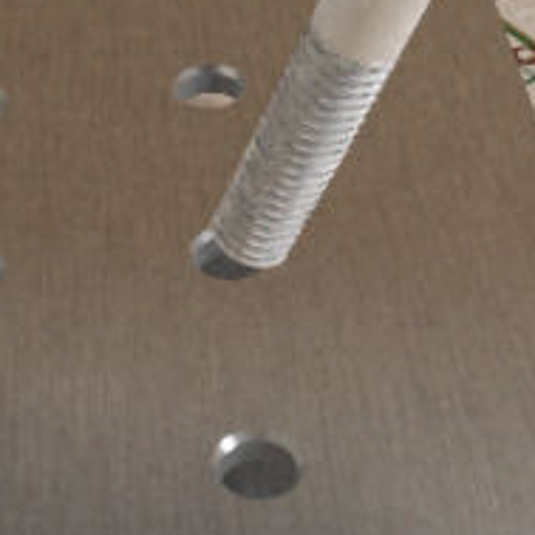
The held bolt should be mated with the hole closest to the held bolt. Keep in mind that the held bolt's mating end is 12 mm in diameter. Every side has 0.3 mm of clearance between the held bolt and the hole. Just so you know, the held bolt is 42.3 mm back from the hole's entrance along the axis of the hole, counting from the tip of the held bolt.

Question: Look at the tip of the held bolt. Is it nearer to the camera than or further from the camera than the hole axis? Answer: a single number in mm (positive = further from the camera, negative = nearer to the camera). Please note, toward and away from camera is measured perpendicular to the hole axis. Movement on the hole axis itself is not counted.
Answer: 4.8
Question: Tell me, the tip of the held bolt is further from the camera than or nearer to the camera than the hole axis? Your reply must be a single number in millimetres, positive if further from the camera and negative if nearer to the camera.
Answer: 4.8
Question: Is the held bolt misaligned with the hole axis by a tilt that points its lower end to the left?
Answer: yes
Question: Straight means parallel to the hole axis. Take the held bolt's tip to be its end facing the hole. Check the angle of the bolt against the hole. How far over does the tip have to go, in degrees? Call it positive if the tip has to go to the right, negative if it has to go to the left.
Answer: +21.7°
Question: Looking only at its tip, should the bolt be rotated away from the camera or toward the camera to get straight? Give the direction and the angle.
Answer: Toward the camera, 2.6°
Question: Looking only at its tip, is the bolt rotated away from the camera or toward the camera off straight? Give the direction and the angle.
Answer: Away from the camera, 2.6°
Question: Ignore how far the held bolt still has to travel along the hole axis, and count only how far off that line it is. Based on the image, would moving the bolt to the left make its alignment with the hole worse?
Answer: Yes
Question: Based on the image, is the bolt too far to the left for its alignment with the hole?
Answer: Yes
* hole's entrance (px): (257, 464)
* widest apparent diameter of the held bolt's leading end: 82 px
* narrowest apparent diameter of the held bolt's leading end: 53 px
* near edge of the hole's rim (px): (258, 494)
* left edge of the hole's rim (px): (218, 464)
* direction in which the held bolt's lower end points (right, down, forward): [-0.30, 0.56, 0.77]
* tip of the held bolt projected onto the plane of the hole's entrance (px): (250, 442)
